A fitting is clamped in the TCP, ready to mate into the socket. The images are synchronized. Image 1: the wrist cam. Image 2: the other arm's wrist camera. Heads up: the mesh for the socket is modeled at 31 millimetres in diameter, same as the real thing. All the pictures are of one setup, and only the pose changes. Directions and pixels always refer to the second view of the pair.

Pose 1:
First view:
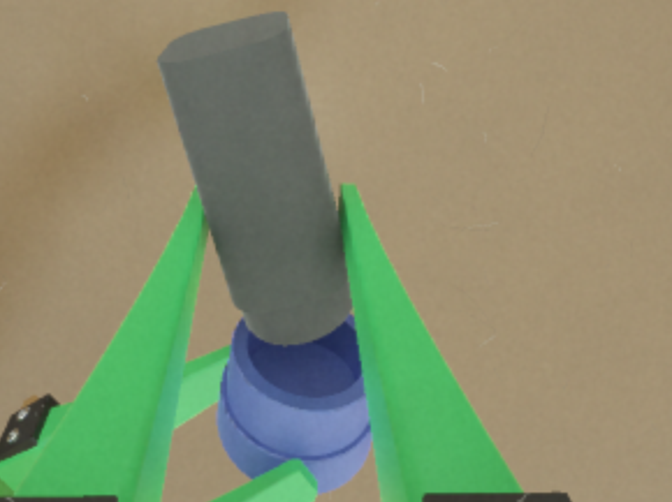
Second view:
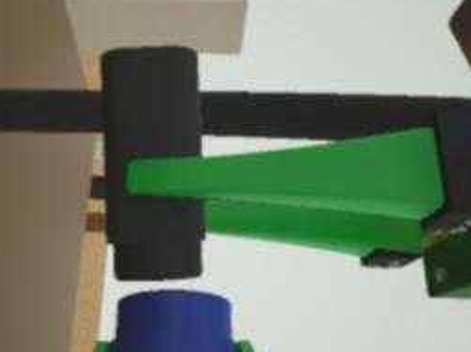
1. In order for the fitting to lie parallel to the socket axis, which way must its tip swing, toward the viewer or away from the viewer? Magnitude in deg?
21° toward
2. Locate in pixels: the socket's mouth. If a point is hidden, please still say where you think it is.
[174, 304]
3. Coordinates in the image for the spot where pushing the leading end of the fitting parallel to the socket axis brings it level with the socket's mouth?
[157, 302]
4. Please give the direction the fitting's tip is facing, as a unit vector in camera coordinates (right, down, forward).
[0.04, 1.00, -0.05]

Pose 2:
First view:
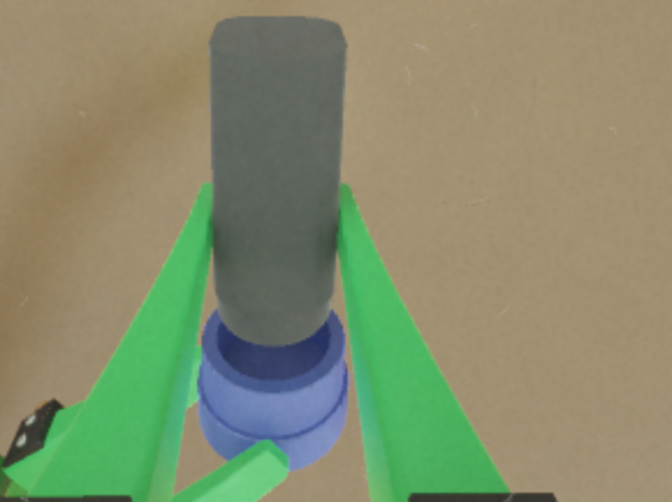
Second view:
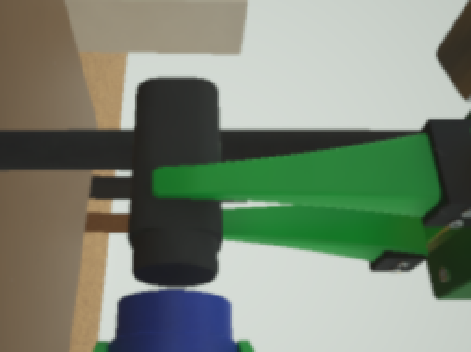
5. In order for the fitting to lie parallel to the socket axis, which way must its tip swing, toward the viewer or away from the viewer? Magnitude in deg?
0°
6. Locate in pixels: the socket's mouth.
[174, 304]
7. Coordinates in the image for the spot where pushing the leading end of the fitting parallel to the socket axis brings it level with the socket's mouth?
[174, 304]
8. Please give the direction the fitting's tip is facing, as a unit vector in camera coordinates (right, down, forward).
[-0.01, 0.91, -0.40]

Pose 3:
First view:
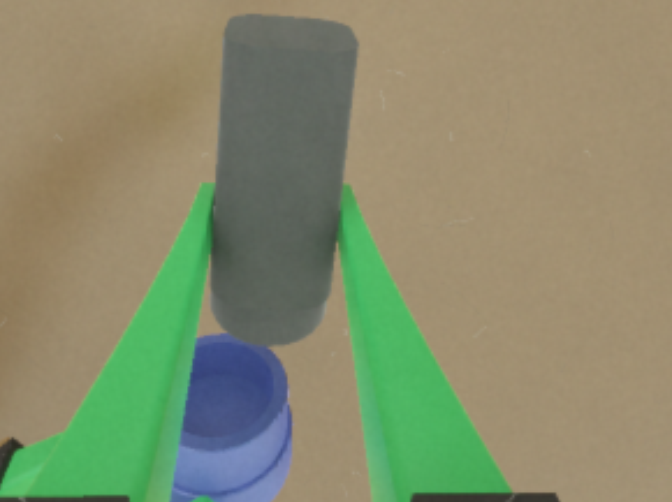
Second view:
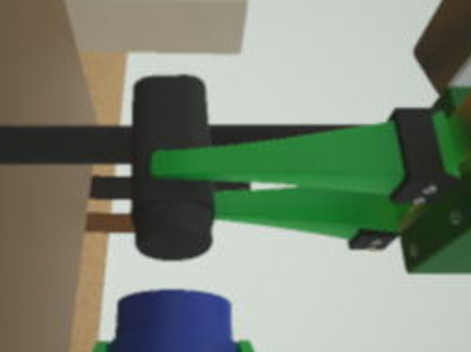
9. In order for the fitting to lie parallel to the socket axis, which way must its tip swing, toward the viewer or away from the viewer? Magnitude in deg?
4° away
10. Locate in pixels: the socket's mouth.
[174, 304]
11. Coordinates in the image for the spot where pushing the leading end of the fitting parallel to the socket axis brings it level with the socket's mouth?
[173, 313]
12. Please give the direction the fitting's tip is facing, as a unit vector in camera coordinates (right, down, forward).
[0.03, 0.89, -0.46]
